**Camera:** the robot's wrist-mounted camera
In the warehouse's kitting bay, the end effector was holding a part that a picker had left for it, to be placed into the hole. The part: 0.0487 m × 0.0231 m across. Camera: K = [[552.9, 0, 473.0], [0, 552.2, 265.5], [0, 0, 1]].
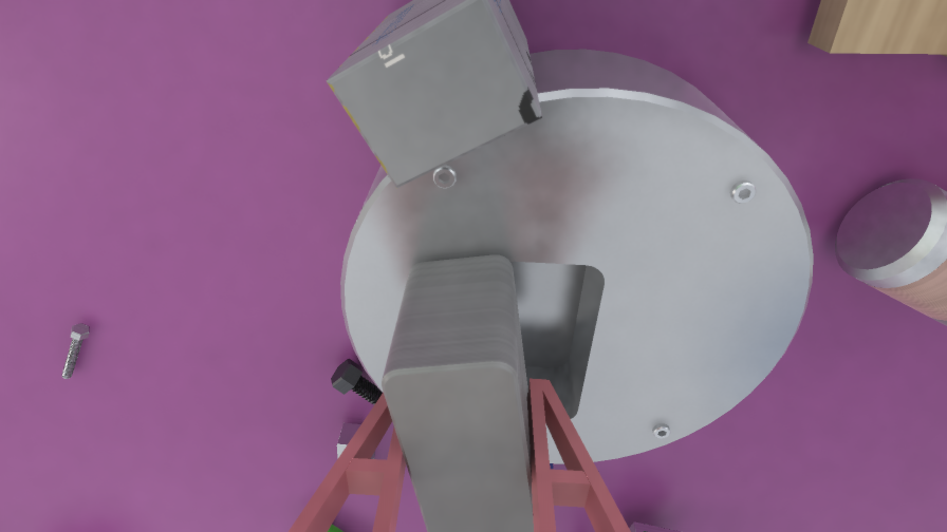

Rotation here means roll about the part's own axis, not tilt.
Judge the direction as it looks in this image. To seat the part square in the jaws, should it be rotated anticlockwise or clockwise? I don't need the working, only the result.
clockwise
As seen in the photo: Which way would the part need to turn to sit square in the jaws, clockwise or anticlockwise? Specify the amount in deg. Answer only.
10° clockwise
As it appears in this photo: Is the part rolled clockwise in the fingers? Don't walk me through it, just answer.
no
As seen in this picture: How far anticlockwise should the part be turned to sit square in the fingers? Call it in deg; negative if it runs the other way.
-10
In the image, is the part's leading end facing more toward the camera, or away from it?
away
